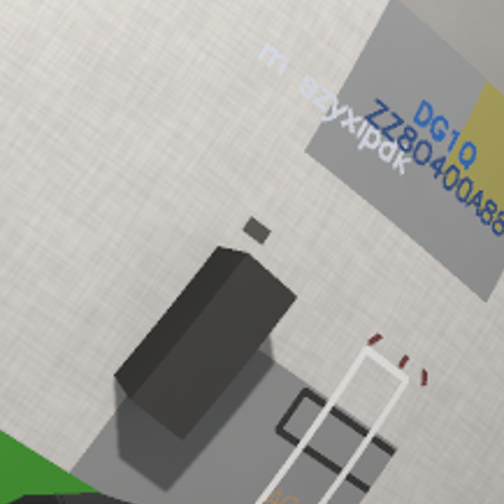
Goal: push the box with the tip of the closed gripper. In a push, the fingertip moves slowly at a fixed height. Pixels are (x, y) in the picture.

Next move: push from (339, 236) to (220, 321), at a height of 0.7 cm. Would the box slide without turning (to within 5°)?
Yes
